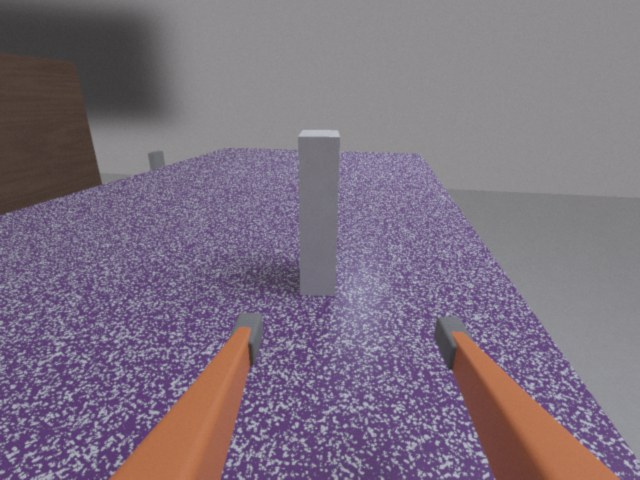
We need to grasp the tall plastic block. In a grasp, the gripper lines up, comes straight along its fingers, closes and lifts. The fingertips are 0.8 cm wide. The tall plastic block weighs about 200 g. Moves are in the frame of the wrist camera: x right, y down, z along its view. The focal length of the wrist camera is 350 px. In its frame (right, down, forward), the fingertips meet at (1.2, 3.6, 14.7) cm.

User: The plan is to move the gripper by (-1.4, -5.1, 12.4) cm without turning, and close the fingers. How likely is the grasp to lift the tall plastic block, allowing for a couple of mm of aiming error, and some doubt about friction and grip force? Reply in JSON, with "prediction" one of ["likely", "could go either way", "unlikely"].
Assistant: {"prediction": "could go either way"}
